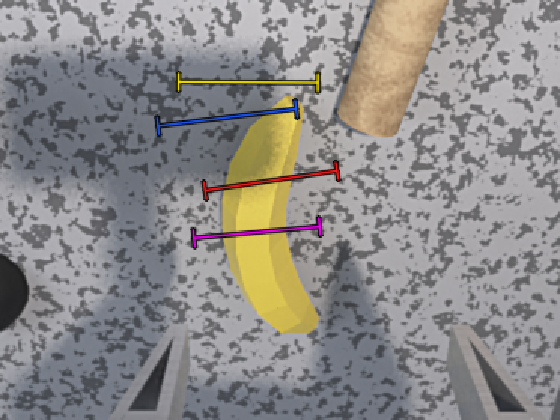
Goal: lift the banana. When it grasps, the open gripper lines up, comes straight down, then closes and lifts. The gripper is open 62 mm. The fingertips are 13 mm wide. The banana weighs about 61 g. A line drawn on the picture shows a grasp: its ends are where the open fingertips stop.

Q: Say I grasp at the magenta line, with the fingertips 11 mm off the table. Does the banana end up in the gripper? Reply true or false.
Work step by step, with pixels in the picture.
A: Open fingertips: (194, 238) and (319, 226)
Way in: clear.
The fingers overlap it by 16 mm from their tips.
Width at the pads: 31 mm
Once gripped, the pads press on it head-on.
Weight: about 61 g
Center of mass: (265, 233), 6 mm horizontally from the middle of where it's gripped
The pads can hold that.
Answer: true
